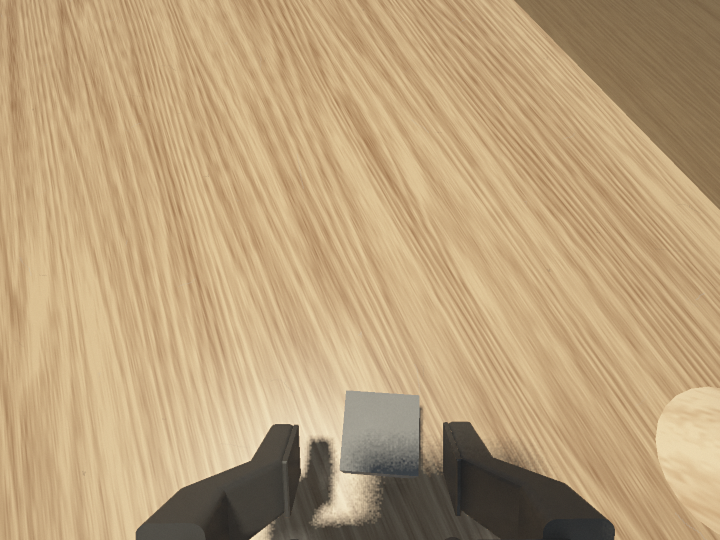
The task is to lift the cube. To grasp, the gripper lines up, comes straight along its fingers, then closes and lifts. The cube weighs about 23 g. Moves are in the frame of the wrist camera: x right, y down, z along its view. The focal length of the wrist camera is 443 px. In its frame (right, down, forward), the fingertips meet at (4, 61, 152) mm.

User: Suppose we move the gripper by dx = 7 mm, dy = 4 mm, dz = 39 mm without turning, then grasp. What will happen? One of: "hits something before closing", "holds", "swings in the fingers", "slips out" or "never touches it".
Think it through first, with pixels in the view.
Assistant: Open fingertips: (328, 421) and (441, 420)
Their height above the table: 12 mm
Way in: clear.
The fingers overlap it by 27 mm from their tips.
Width at the pads: 29 mm
Once gripped, the pads press on it head-on.
Weight: about 23 g
Center of mass: (380, 435)
The pads can hold that.
Answer: holds

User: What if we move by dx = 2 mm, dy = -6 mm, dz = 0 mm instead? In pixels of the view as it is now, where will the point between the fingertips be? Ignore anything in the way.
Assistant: (376, 430)
